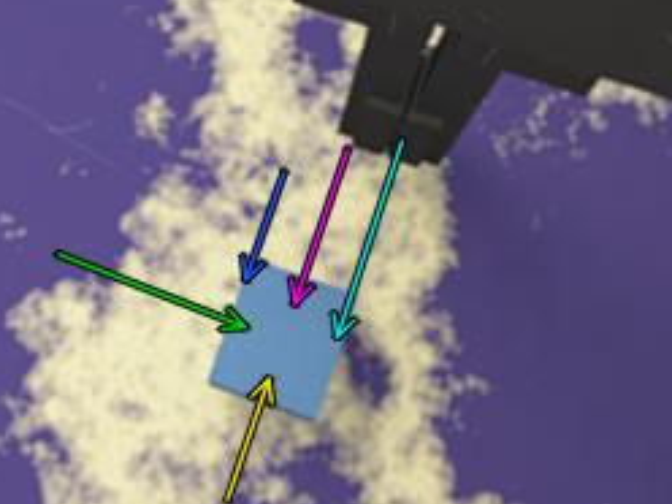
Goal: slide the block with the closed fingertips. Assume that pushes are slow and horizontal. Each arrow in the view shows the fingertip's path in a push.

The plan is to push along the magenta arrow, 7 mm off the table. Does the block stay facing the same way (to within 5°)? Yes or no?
Yes
